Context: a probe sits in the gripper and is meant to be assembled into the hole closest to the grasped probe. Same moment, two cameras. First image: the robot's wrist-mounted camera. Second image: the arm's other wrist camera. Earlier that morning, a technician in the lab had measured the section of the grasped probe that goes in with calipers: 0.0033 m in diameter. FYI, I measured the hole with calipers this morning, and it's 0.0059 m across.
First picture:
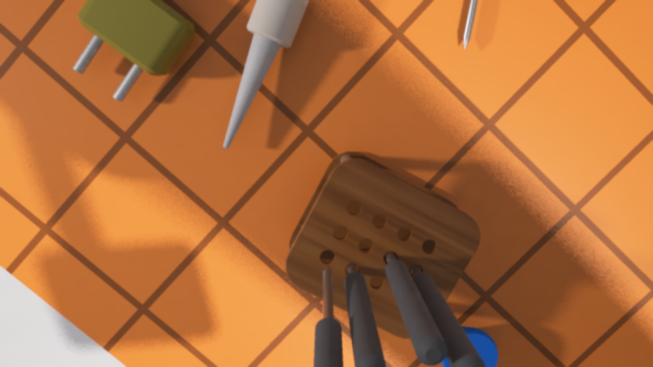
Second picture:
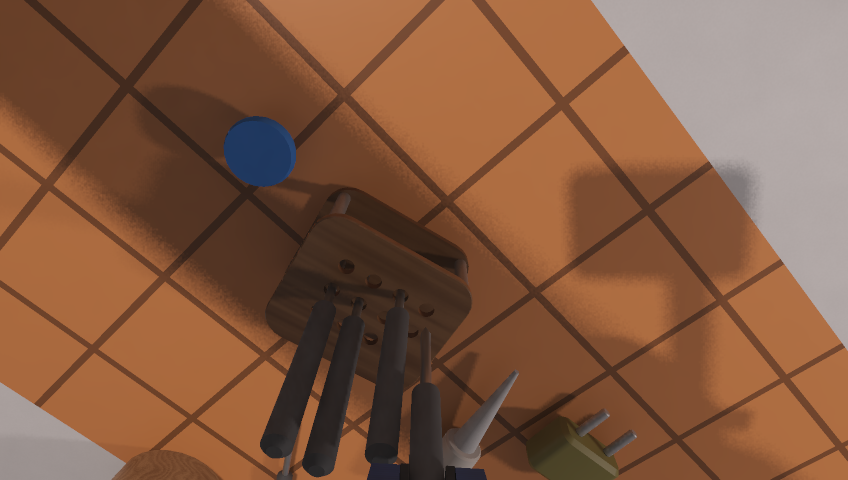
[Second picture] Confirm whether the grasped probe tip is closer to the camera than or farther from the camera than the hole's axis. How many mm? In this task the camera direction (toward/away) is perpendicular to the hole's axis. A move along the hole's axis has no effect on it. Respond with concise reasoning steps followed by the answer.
The second picture: tip at (425, 327), hole at (426, 310)
The first picture: tip at (327, 266), hole at (327, 257)
Let g be the gap along the axis, d the offset away from the second picture's camera, and s the offset to the right in the second picture
s ≈ -0.1 mm
In the second picture it looks 6.1 mm out along the axis: 0.54 g + 0.84 d = 6.1
In the first picture it looks 3.3 mm out along the axis: 0.31 g - 0.95 d = 3.3
Solving: g = 11.1 mm, d = 0.1 mm
So: 0.1 mm farther

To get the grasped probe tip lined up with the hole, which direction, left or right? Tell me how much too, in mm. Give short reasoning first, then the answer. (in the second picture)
Tip at (425, 327), hole at (426, 310)
Gap along the axis ≈ 11.1 mm
Pushed straight in, it lands at (426, 310)
Its miss has a component of 0.2 px left
Scale that way ≈ 2.72 px/mm
Offset = 0.2 / 2.72 = 0.1 mm
So: 0.1 mm right

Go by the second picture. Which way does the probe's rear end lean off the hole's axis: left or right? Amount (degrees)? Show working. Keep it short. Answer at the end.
Tip at (425, 327)
50 mm back along its center line: (425, 416)
If it were straight, that would be at (421, 436)
The difference has a component of 3.4 px right
At about 3.83 px/mm, that's 3.4 / 3.83 = 0.9 mm
Its rear end leans asin(0.9 / 50) = 1° that way, so its tip points left
So: 1° right

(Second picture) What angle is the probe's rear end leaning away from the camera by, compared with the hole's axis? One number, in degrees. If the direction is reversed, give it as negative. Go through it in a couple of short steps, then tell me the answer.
If it were straight, the probe would be seen about 34° from end-on
It's seen about 27° from end-on
Its rear end leans 34 - 27 = 7° closer to the camera, so its tip points farther from the camera
So: -7
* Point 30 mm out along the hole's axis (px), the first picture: (328, 285)
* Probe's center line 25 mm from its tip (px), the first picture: (328, 301)
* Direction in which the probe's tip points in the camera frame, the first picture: [0.00, -0.30, 0.95]
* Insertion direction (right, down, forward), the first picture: [-0.01, -0.17, 0.99]
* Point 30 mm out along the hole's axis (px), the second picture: (424, 361)
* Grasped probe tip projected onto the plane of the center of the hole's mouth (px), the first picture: (327, 256)
